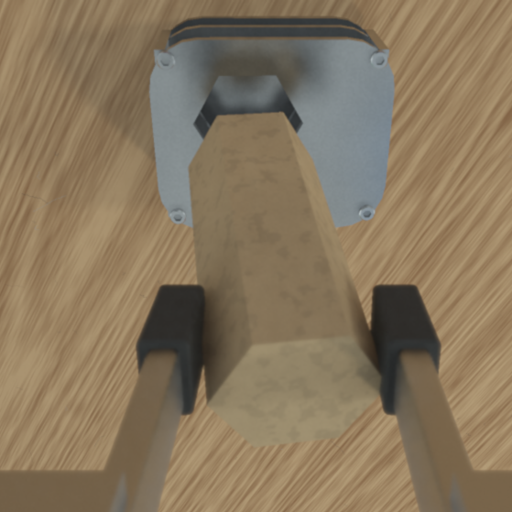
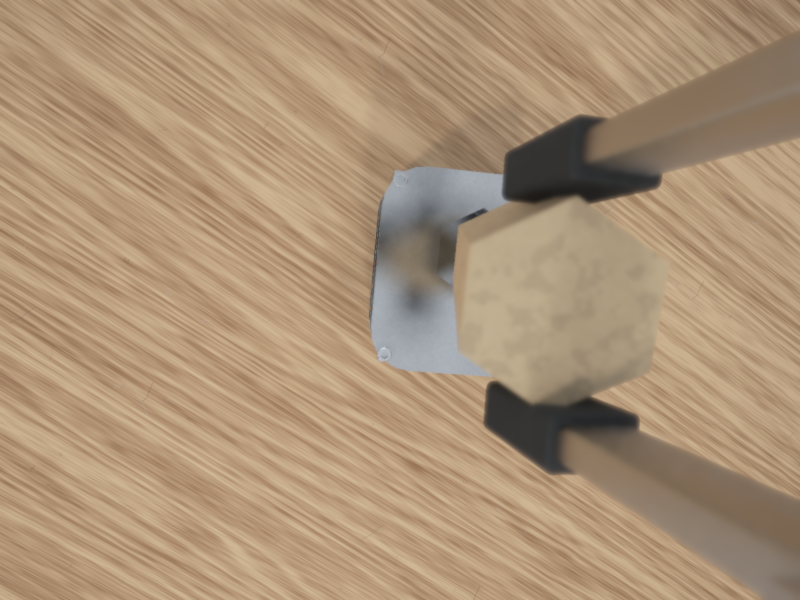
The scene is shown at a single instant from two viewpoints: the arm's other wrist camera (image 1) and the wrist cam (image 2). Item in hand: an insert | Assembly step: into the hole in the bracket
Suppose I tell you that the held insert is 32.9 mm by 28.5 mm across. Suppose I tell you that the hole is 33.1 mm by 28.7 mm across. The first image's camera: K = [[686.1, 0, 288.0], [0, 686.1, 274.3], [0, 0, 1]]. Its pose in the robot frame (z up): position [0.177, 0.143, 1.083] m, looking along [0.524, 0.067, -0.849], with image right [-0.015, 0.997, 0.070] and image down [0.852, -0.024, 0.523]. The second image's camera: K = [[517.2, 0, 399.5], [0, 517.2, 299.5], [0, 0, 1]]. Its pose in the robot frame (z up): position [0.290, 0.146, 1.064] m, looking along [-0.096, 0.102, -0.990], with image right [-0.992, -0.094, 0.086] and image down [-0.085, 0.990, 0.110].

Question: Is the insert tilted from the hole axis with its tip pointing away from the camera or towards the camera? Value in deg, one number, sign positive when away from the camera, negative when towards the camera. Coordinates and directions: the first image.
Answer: -9.8

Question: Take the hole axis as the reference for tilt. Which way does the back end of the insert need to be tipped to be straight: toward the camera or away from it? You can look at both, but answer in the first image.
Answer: The back end needs to be tipped toward the camera.

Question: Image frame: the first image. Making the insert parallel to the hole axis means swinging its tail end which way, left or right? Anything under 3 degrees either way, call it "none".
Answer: left
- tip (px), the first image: [251, 163]
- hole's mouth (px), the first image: [248, 123]
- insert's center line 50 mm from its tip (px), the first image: [277, 291]
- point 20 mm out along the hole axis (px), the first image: [249, 148]
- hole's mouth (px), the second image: [478, 254]
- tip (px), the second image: [503, 257]
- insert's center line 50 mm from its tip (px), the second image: [530, 282]
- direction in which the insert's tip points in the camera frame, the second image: [0.09, -0.18, 0.98]
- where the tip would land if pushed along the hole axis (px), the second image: [479, 255]
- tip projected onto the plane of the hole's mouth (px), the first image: [248, 123]
